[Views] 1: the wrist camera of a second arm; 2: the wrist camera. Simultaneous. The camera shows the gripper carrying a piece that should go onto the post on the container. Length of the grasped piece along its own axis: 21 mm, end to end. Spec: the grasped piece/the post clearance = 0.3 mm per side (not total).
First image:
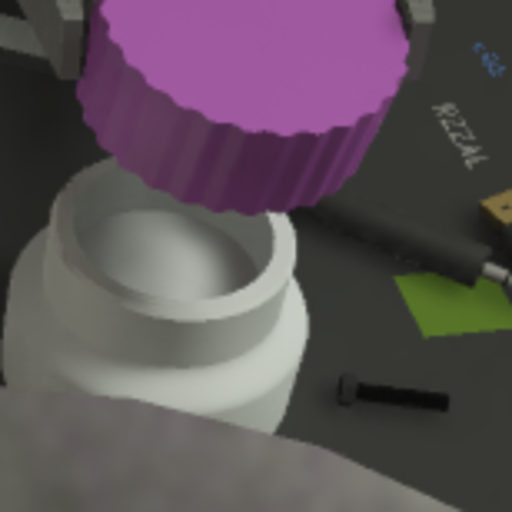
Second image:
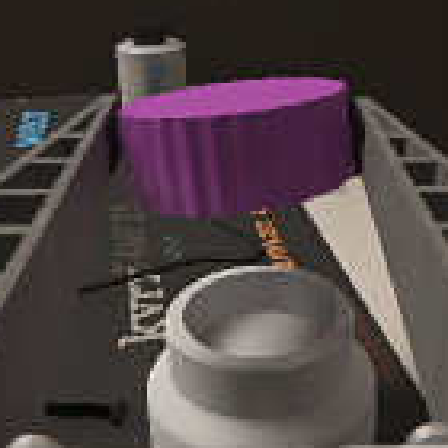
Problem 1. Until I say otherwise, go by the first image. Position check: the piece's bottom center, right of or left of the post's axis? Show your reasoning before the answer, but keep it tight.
Bottom at (221, 99), post at (173, 228)
Gap along the axis ≈ 34.4 mm
Pushed straight on, it lands at (190, 238)
Its miss has a component of 18.7 px right
Scale that way ≈ 5.25 px/mm
Offset = 18.7 / 5.25 = 3.6 mm
So: Right
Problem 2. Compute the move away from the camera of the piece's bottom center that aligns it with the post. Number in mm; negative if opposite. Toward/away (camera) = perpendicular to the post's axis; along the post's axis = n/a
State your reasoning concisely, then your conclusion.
The first image: bottom at (221, 99), post at (173, 228)
The second image: bottom at (242, 181), post at (259, 309)
Let g be the gap along the axis, d the offset away from the first image's camera, and s the offset to the right in the first image
s ≈ 3.6 mm
In the first image it looks 24.3 mm out along the axis: 0.74 g + 0.67 d = 24.3
In the second image it looks 30.3 mm out along the axis: 0.84 g - 0.53 d + 0.13 s = 30.3
Solving: g = 34.4 mm, d = -1.7 mm
So: +1.7
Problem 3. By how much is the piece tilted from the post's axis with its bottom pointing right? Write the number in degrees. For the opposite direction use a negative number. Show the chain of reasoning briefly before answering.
Bottom at (221, 99)
20 mm back along its center line: (253, 19)
If it were straight, that would be at (242, 7)
The difference has a component of 13.4 px right
At about 5.97 px/mm, that's 13.4 / 5.97 = 2.2 mm
Its upper end leans asin(2.2 / 20) = 6° that way, so its bottom points left
So: -6
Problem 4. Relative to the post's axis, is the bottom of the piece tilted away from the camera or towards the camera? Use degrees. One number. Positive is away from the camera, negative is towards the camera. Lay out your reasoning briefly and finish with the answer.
If it were straight, the piece would be seen about 52° from end-on
It's seen about 46° from end-on
Its upper end leans 52 - 46 = 6° towards the camera, so its bottom points away from the camera
So: +6
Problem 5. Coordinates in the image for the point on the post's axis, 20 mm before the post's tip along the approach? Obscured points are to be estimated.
(190, 149)
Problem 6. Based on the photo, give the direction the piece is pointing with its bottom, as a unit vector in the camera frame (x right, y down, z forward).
[-0.11, 0.59, 0.80]
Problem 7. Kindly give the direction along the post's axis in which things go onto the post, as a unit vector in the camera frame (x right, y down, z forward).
[-0.04, 0.70, 0.71]
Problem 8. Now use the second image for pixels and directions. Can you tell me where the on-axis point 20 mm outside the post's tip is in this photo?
(257, 239)
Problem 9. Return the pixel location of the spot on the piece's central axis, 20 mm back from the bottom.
(232, 99)
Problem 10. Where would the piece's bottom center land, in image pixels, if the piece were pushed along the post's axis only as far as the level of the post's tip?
(247, 304)
